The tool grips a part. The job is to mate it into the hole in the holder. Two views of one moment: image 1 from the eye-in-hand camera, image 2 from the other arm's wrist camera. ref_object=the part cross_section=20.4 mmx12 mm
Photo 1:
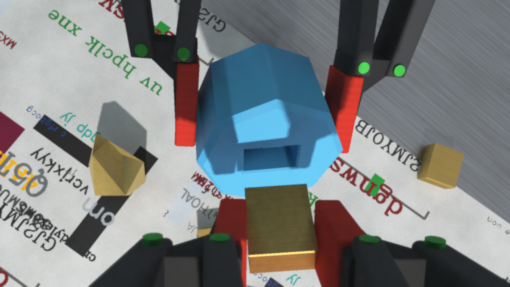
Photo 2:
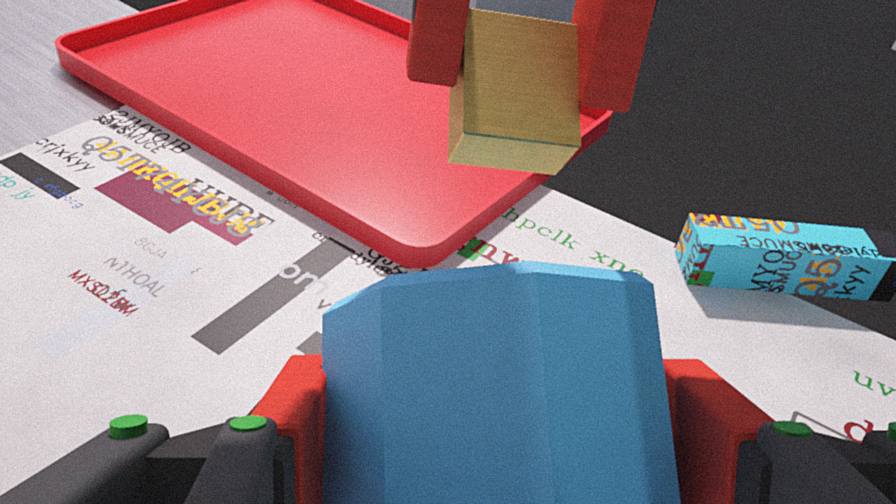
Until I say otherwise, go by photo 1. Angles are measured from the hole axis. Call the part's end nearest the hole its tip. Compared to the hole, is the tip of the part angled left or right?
Right.

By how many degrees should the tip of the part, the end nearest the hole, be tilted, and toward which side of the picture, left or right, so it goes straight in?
4.8° to the left

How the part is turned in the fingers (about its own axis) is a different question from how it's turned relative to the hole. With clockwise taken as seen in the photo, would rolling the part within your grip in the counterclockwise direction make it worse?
Yes

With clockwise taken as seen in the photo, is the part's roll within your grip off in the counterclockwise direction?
Yes

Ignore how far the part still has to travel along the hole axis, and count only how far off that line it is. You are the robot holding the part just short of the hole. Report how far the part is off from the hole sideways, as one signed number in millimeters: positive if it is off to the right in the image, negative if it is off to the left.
-1.1 mm

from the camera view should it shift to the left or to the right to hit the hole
to the right

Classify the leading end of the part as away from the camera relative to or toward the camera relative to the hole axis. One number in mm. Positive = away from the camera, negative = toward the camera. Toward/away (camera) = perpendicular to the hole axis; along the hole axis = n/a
-8.7

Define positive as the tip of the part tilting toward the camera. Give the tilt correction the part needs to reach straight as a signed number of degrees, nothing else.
-1.5

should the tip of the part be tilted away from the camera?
yes

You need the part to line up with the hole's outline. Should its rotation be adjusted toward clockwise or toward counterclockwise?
It should be adjusted toward clockwise.

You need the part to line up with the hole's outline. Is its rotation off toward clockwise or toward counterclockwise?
It's off toward counterclockwise.
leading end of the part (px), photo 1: (275, 195)
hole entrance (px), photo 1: (270, 159)
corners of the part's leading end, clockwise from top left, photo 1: (244, 187), (306, 182), (304, 203), (246, 207)
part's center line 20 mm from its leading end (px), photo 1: (281, 249)
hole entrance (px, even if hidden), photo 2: (495, 298)
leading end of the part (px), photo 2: (512, 155)
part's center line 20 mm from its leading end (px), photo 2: (512, 55)
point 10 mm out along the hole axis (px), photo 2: (491, 243)
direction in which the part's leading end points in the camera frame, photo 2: [-0.02, 0.95, -0.31]
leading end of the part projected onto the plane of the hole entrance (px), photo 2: (522, 287)
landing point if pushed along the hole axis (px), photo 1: (264, 145)

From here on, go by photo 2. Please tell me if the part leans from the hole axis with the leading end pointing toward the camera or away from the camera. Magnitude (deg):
toward, 3.4 deg

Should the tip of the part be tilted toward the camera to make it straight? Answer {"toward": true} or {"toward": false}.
{"toward": false}
